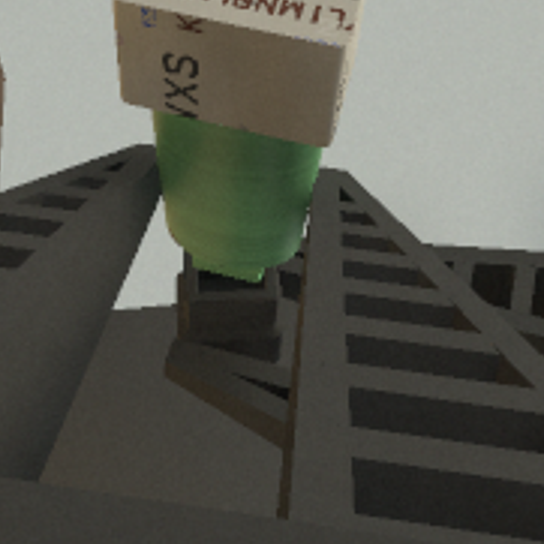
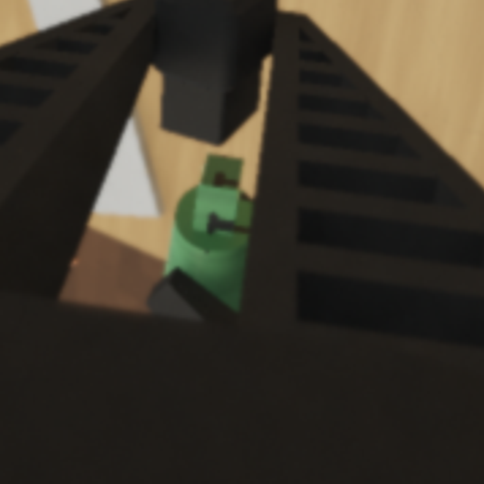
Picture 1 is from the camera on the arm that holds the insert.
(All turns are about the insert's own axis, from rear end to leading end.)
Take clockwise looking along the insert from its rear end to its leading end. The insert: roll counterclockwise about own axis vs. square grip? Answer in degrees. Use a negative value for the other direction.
-7

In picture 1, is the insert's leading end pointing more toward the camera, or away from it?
Away
